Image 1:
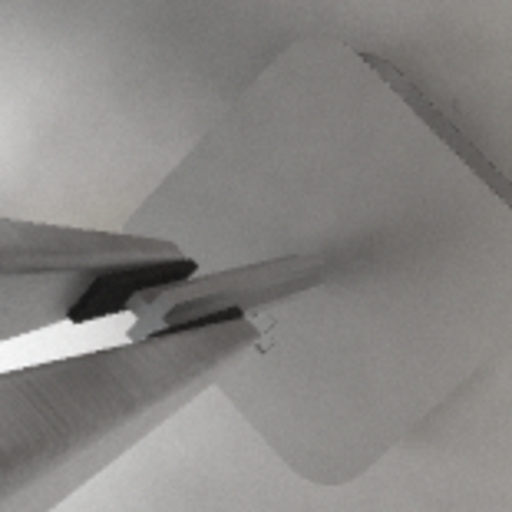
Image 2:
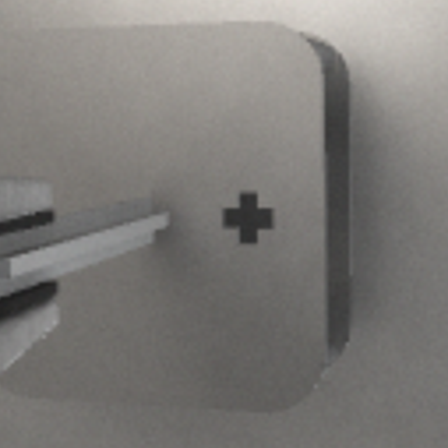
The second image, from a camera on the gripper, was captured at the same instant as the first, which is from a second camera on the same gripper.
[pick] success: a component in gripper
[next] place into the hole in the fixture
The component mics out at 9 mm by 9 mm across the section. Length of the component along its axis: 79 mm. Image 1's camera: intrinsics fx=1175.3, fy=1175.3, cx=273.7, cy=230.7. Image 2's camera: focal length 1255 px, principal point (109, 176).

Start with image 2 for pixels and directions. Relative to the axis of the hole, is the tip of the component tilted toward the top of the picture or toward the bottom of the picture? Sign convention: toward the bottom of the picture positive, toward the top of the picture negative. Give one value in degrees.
0

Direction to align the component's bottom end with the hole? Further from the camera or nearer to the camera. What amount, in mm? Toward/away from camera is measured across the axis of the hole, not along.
Nearer, 18.4 mm

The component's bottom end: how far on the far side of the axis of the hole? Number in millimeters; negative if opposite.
+18.4
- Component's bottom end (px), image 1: (305, 272)
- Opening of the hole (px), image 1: (253, 330)
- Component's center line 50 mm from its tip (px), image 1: (221, 298)
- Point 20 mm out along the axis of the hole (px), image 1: (220, 343)
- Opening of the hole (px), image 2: (247, 218)
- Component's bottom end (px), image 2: (145, 219)
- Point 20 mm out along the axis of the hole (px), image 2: (223, 227)
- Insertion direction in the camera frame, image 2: [0.32, -0.05, 0.95]
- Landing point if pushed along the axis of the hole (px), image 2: (153, 217)
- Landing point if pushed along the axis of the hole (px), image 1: (312, 270)
